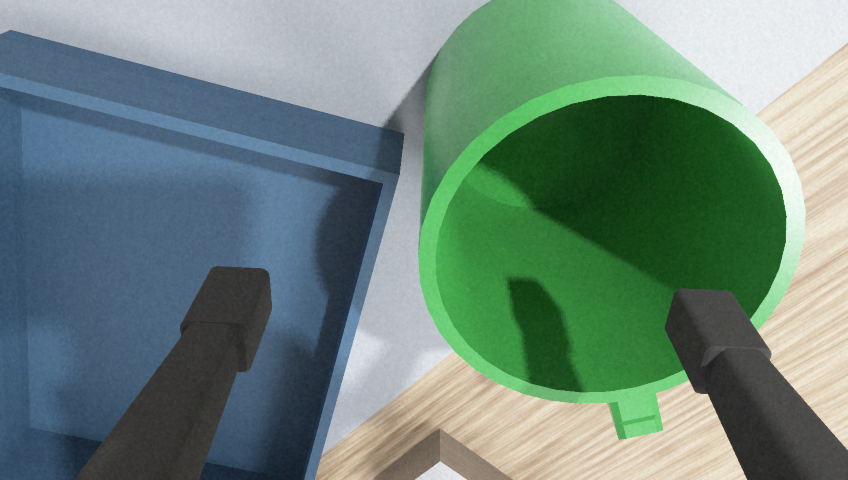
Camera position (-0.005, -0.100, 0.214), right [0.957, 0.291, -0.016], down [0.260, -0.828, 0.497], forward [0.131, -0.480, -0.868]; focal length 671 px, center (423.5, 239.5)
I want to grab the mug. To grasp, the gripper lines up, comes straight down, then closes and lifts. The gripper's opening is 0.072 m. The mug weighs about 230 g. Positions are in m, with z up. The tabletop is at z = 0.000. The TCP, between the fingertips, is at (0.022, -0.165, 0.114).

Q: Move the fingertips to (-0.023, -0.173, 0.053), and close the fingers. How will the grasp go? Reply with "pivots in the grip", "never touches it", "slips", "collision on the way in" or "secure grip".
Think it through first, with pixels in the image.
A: Open fingertips: (142, 139) and (422, 153)
Their height above the table: 0.053 m
Way in: a finger hits the mug at (444, 218).
Answer: collision on the way in
